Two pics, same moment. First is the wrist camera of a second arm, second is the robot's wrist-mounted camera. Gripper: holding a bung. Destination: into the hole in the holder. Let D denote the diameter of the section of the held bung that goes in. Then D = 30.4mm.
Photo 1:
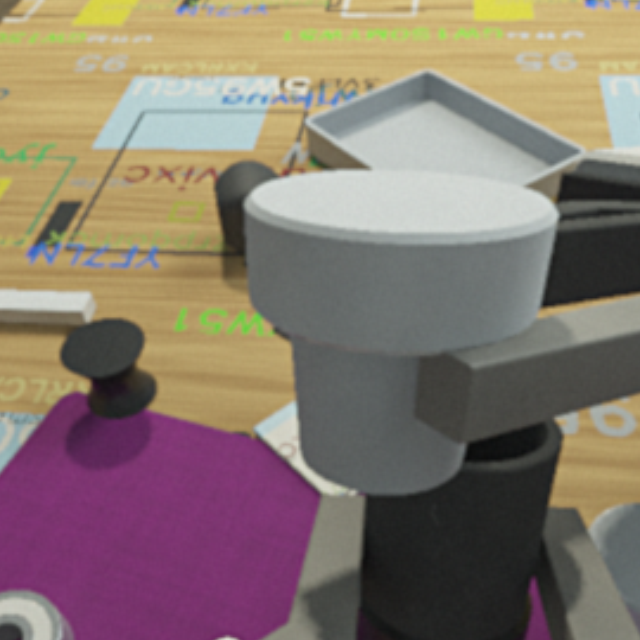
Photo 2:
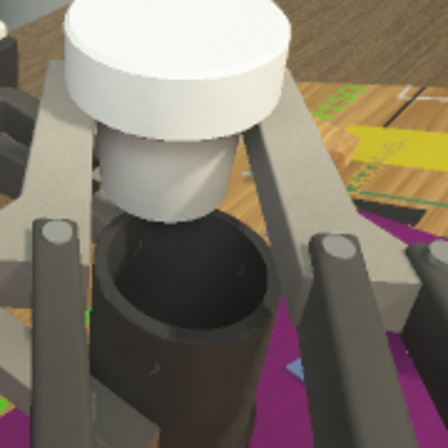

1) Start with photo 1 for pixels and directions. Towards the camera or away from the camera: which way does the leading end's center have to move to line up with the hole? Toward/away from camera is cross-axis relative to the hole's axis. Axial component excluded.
Away
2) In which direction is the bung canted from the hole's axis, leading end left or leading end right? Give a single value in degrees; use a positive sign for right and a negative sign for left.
-1
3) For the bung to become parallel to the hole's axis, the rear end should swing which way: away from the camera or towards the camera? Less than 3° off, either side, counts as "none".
none
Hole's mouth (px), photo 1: (464, 422)
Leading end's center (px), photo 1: (380, 448)
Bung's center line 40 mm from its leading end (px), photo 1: (399, 199)
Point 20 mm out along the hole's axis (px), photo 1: (478, 320)
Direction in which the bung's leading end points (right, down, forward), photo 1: [-0.01, 0.82, 0.57]
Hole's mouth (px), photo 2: (186, 263)
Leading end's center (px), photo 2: (163, 178)
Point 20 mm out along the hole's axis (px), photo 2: (198, 186)
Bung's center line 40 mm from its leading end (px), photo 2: (174, 17)
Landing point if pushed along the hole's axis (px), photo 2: (162, 185)
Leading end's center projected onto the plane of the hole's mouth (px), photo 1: (379, 460)
